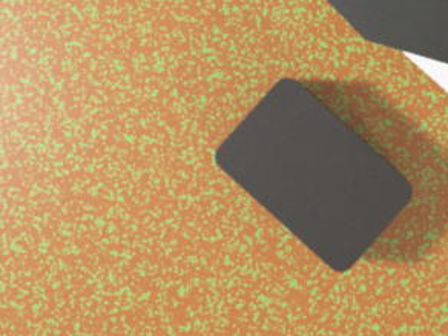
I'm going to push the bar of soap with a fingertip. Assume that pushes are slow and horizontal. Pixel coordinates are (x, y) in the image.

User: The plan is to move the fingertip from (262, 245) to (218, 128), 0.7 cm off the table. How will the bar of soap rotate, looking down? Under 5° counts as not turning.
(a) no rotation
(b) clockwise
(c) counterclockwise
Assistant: b
